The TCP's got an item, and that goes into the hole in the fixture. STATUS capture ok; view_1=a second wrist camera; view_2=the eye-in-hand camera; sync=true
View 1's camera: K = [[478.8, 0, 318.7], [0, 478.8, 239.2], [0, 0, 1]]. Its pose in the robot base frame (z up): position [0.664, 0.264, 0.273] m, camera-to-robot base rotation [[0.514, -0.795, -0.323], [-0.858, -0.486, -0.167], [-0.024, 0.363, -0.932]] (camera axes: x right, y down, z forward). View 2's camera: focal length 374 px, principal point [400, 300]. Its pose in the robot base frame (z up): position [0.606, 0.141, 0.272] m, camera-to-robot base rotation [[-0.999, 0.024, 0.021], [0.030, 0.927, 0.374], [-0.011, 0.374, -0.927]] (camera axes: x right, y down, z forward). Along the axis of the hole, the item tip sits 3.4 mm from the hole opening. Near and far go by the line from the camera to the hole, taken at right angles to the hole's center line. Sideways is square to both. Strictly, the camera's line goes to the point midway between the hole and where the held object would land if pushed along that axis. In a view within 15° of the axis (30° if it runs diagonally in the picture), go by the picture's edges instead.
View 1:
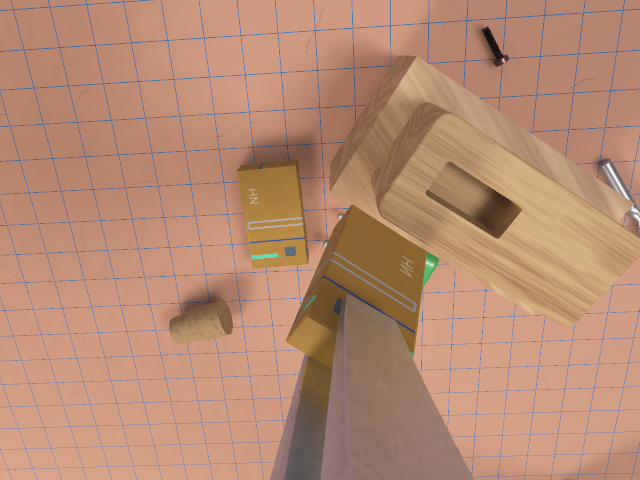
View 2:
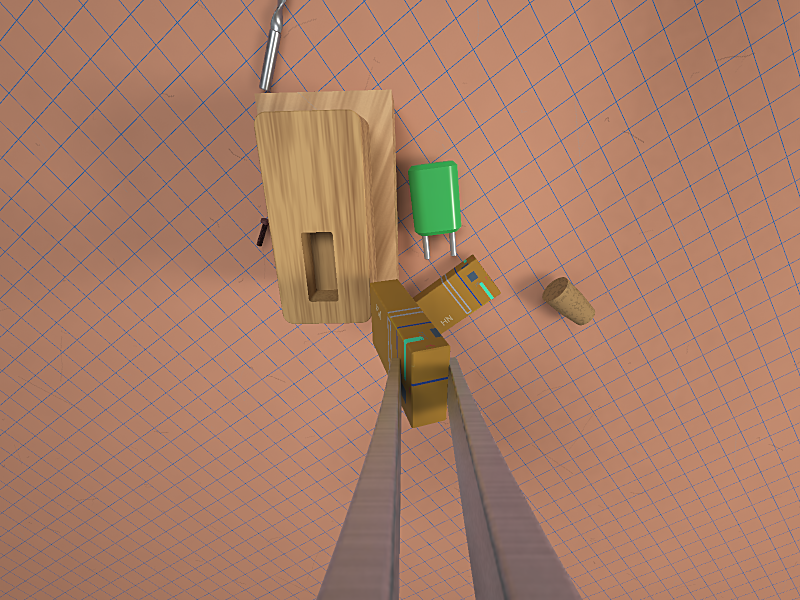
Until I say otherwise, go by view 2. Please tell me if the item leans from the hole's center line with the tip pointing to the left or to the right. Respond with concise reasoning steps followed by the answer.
Tip at [384, 312]
50 mm back along its center line: [420, 372]
If it were straight, that would be at [378, 367]
The difference has a component of 42.1 px to the right
At about 2.67 px/mm, that's 42.1 / 2.67 = 15.8 mm
Its back end leans asin(15.8 / 50) = 18° that way, so its tip points to the left
Final answer: left

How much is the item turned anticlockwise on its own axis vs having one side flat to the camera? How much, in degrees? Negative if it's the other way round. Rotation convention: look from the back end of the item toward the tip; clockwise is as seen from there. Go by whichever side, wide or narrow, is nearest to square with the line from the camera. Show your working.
Across its tip, its midline runs from [372, 314] to [397, 310]
Square to the camera, that would run from [373, 318] to [396, 305]
So it's rolled about 25° clockwise
Final answer: -25

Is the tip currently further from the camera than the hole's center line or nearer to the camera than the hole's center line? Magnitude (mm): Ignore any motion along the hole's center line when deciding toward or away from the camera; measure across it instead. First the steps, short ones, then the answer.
View 2: tip at [384, 312], hole at [320, 268]
View 1: tip at [379, 240], hole at [474, 201]
Let g be the gap along the axis, d the offset away from view 2's camera, and s the offset to the right in view 2
s ≈ 36.2 mm
In view 2 it looks -0.3 mm out along the axis: 0.36 g + 0.9 d - 0.26 s = -0.3
In view 1 it looks -12.3 mm out along the axis: 0.39 g - 0.9 d - 0.16 s = -12.3
Solving: g = 3.5 mm, d = 8.7 mm
Final answer: 8.7 mm further

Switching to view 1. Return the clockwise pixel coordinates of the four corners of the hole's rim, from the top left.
[448, 160], [523, 208], [498, 240], [424, 194]

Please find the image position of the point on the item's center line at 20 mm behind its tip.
[371, 272]

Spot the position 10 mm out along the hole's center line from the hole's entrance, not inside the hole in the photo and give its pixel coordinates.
[481, 209]

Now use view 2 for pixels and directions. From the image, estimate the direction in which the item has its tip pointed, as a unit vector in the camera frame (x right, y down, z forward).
[-0.30, -0.42, 0.86]

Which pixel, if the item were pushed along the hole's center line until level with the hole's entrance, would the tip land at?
[385, 309]

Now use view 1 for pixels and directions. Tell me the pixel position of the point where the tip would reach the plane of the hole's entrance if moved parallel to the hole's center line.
[379, 236]

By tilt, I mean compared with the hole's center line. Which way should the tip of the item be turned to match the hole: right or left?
Left

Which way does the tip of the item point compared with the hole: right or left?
Right

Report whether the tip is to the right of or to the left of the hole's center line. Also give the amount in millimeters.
36.7 mm left
